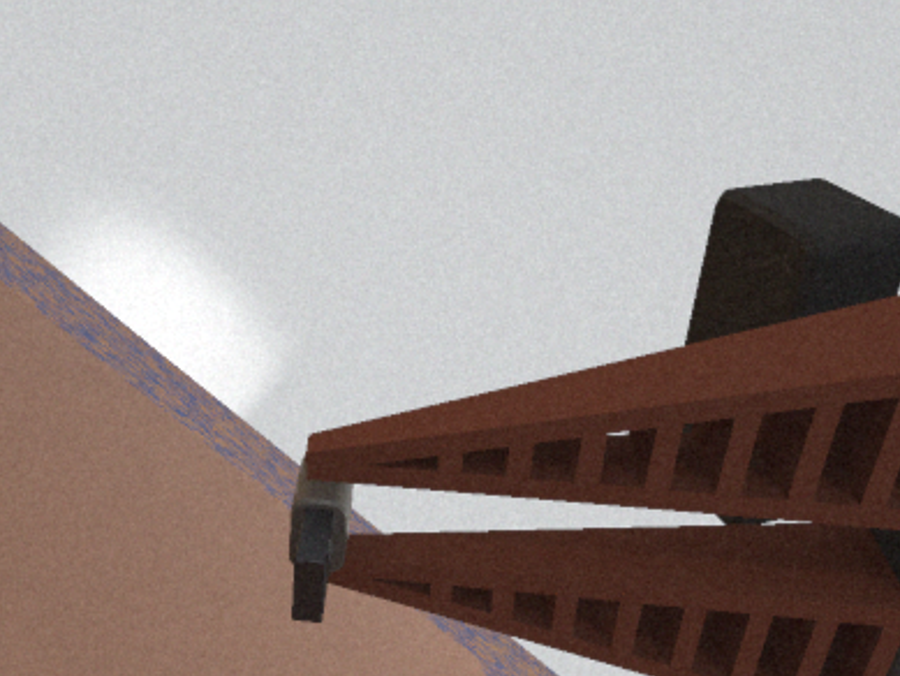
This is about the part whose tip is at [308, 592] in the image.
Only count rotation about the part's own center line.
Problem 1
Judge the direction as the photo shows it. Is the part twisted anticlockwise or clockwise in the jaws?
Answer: Clockwise
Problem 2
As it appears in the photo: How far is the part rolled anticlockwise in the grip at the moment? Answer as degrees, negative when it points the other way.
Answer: -4
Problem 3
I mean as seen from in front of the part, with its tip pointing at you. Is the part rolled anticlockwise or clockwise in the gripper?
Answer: Clockwise
